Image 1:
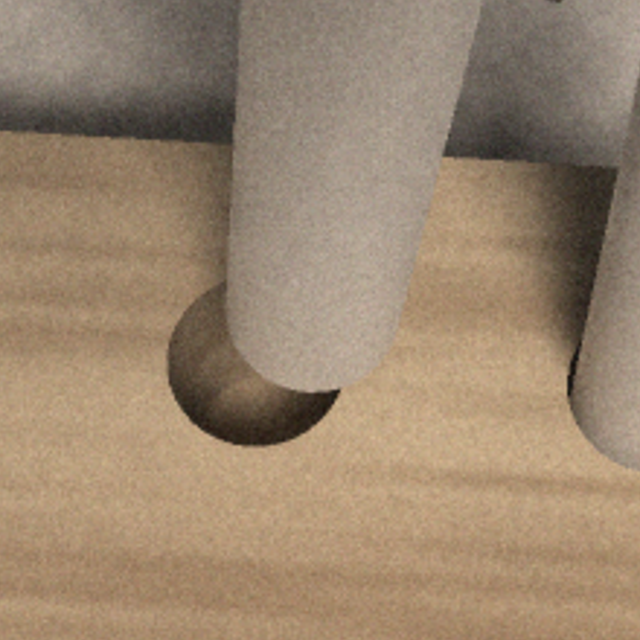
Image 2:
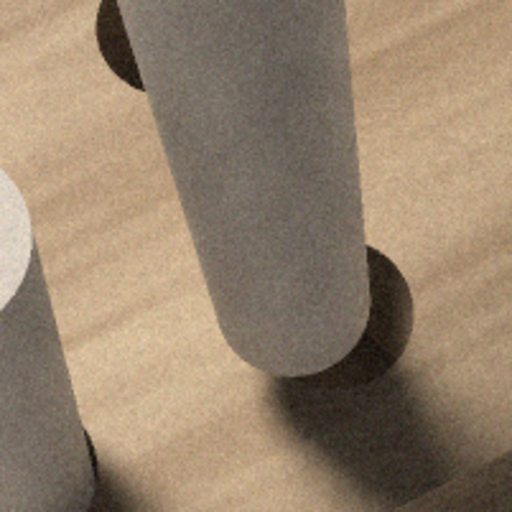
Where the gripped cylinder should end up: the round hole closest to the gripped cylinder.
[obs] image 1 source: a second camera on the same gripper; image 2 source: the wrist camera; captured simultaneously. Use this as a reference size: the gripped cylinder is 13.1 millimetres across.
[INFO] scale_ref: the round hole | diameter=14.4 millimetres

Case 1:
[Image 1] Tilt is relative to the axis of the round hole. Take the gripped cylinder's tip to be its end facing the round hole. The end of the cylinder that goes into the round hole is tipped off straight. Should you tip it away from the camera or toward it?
toward

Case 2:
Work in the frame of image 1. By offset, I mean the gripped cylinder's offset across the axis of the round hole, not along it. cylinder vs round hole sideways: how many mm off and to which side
4.8 mm, right

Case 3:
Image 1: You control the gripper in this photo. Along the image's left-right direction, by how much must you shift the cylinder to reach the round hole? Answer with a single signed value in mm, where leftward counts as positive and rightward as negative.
+4.8 mm
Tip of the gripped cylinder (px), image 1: [312, 308]
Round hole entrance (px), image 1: [256, 360]
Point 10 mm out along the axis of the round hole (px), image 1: [250, 318]
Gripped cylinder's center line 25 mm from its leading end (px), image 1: [331, 190]
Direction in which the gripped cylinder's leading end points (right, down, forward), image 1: [-0.03, 0.25, 0.97]
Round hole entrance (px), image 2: [334, 312]
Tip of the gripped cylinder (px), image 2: [292, 301]
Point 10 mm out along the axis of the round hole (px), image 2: [338, 278]
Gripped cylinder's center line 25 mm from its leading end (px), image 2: [273, 205]
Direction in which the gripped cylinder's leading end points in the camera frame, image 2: [0.13, 0.26, 0.96]
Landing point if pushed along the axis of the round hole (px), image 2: [289, 341]
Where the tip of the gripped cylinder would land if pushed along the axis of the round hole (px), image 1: [317, 358]
